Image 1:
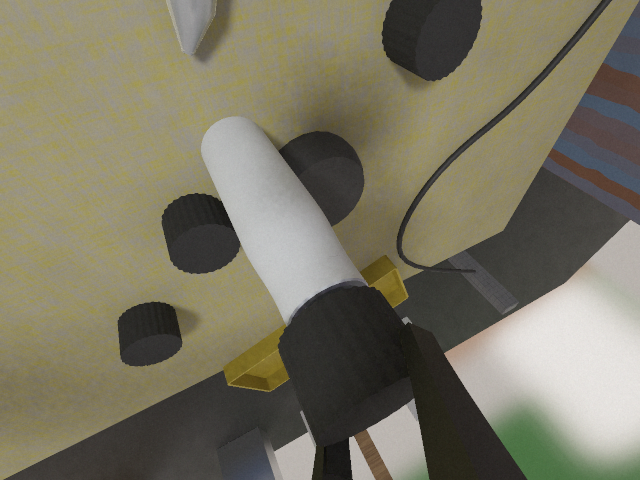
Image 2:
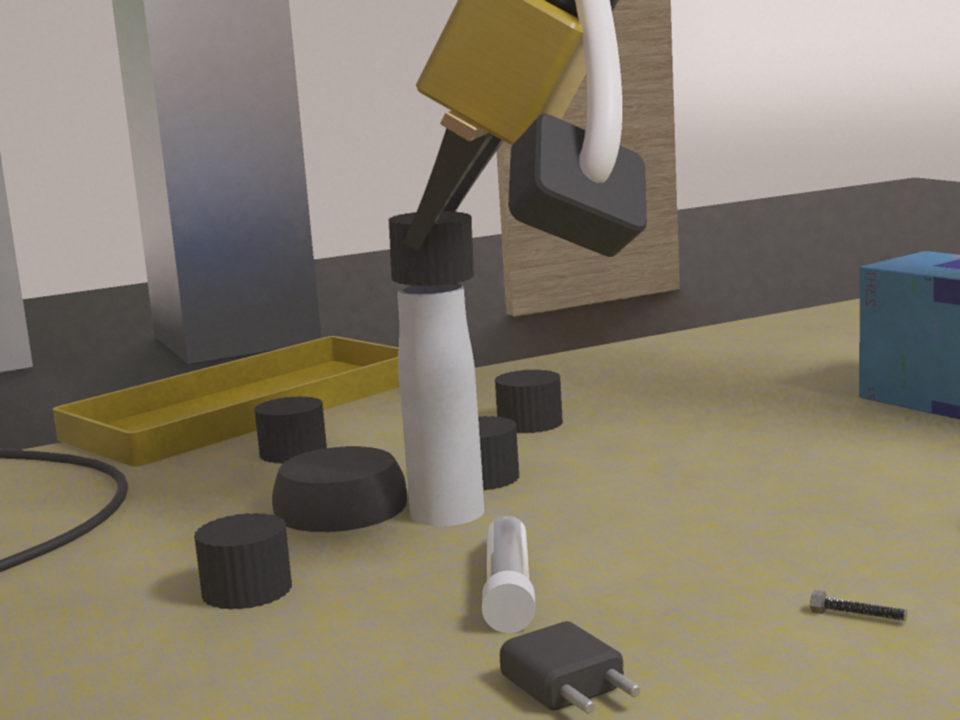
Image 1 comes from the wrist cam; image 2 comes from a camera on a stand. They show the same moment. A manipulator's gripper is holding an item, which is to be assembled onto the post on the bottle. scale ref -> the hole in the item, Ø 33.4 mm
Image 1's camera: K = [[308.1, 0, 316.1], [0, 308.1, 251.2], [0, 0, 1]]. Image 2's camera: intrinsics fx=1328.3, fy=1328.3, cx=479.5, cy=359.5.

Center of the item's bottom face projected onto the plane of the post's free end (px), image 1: [325, 313]
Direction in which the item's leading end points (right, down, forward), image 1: [-0.43, -0.67, 0.61]
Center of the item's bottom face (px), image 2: [432, 277]
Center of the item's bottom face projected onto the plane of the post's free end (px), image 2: [433, 287]
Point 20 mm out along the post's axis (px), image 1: [360, 361]
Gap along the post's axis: 5 mm
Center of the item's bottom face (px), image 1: [332, 325]
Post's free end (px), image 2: [430, 288]
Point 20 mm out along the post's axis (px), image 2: [427, 246]
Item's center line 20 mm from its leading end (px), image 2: [430, 235]
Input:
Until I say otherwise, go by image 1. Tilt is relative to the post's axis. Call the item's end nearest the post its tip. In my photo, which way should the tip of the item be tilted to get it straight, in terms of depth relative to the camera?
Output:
Toward the camera
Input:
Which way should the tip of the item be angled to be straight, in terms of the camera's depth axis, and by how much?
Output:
Toward the camera, 2.2°
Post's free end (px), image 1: [330, 310]
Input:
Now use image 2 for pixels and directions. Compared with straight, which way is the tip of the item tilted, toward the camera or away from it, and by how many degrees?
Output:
Away from the camera, 1.5°
